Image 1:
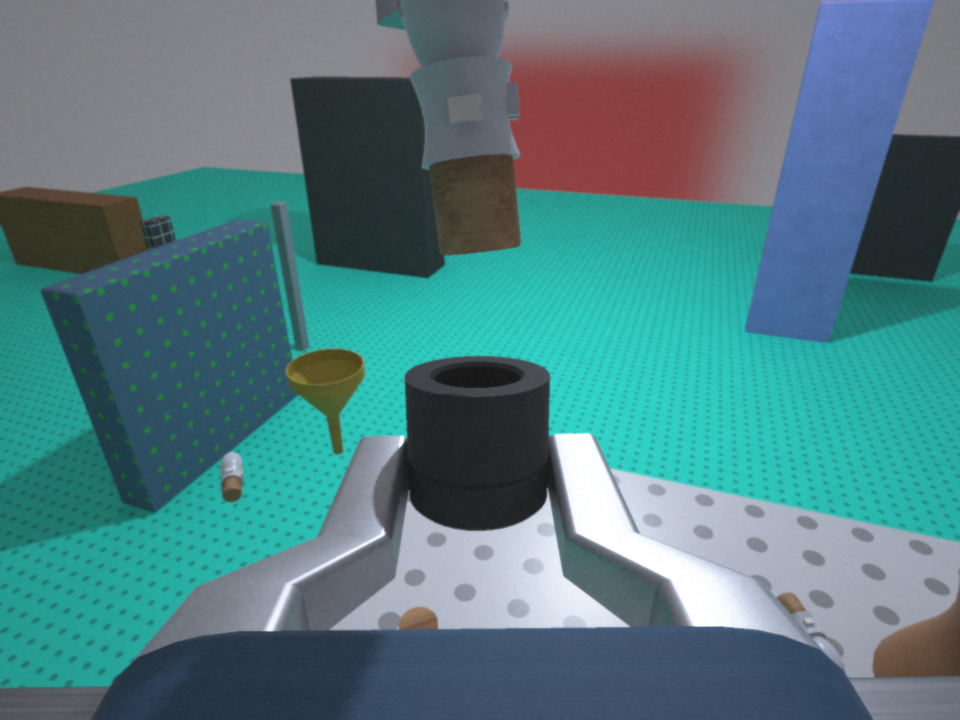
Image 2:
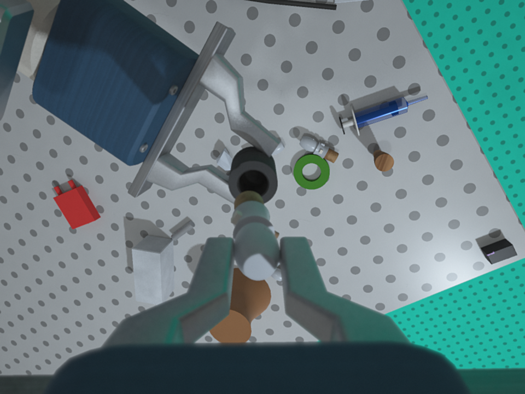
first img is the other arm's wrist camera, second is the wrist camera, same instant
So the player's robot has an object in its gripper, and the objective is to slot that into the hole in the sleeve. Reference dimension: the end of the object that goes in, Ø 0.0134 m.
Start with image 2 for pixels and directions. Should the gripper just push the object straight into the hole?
No. Swing the object's back end 5.2° left and 4.0° farther from the camera, pivoting on its tip. Shift the object 1.8 mm right. Then guide it straight in.
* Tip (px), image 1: (481, 251)
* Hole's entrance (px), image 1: (477, 373)
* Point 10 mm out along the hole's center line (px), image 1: (476, 317)
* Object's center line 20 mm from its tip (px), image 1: (466, 121)
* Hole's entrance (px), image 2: (253, 184)
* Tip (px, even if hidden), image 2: (248, 204)
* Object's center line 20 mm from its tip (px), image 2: (252, 225)
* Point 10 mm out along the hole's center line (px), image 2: (252, 193)
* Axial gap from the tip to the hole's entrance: 21.4 mm
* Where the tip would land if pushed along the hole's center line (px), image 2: (249, 184)
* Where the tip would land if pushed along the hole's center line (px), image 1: (481, 376)
